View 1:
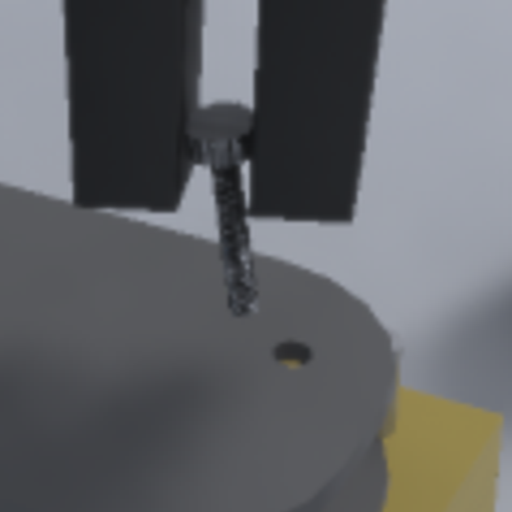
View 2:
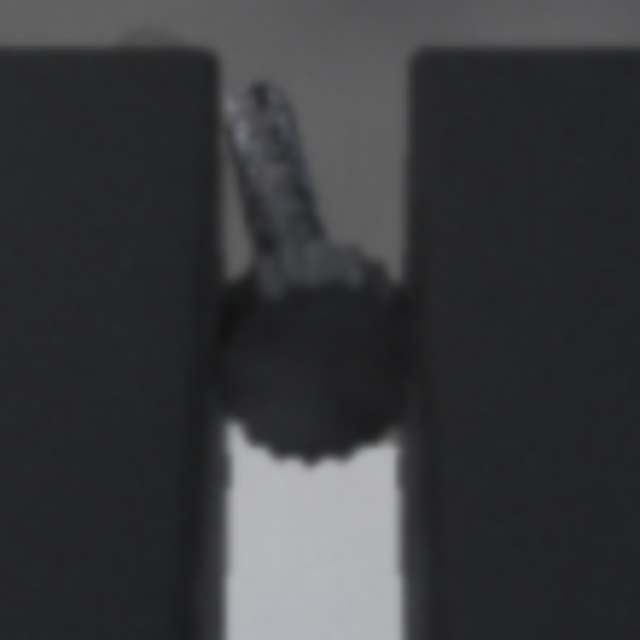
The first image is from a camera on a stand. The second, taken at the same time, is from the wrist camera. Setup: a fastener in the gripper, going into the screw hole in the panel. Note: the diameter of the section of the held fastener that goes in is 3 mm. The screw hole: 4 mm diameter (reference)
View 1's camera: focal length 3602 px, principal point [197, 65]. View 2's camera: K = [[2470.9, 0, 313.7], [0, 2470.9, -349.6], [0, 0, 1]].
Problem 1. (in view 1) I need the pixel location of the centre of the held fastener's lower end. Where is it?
[244, 308]

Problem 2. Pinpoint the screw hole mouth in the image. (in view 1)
[292, 353]

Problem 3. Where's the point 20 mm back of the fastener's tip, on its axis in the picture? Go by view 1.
[221, 134]

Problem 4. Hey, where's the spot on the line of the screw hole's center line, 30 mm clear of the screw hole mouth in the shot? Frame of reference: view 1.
[304, 93]

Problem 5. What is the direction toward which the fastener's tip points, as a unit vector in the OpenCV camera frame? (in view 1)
[0.11, 0.85, 0.51]

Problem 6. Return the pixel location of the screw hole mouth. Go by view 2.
[150, 68]

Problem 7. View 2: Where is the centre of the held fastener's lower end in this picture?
[256, 112]

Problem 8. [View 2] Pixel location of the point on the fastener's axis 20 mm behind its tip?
[315, 351]

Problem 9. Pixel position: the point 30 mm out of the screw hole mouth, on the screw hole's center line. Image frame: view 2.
[79, 434]

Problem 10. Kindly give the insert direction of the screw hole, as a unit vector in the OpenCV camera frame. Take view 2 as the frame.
[0.01, -0.24, 0.97]

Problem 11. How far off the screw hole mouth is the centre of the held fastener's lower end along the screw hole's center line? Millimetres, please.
5 mm

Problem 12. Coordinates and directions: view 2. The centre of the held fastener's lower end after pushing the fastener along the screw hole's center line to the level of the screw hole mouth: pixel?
[260, 64]

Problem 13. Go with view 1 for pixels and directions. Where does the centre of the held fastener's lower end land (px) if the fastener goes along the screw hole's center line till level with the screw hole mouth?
[242, 350]

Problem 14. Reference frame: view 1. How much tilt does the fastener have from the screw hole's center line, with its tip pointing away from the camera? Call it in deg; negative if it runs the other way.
-1

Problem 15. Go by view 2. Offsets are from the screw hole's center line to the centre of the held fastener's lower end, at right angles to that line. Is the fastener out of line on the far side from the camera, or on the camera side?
On the camera side, 1 mm.
